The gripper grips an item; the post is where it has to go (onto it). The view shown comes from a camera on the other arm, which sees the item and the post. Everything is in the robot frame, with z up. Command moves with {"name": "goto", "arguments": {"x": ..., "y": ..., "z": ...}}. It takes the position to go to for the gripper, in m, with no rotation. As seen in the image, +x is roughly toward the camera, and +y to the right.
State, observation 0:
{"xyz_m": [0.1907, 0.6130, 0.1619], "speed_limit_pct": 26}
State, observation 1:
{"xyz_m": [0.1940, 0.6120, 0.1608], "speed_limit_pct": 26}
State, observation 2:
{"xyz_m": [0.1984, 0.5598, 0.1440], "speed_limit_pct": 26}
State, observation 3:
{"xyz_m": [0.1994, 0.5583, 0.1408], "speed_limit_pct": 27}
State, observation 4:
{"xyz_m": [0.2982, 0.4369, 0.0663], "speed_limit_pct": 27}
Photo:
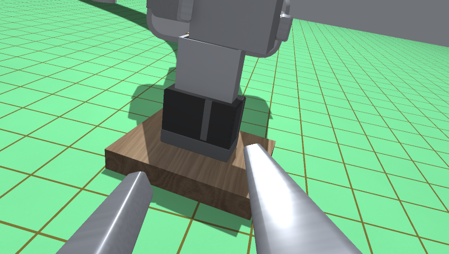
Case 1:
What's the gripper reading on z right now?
0.0663 m
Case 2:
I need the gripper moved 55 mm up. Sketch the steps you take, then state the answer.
Now at [0.2982, 0.4369, 0.0663]
Move by [0.0000, 0.0000, 0.0550]
x: 0.2982 + 0.0000 = 0.2982
y: 0.4369 + 0.0000 = 0.4369
z: 0.0663 + 0.0550 = 0.1213
Answer: {"name": "goto", "arguments": {"x": 0.2982, "y": 0.4369, "z": 0.1213}}
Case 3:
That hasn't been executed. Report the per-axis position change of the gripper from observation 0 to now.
[0.1075, -0.1761, -0.0956]
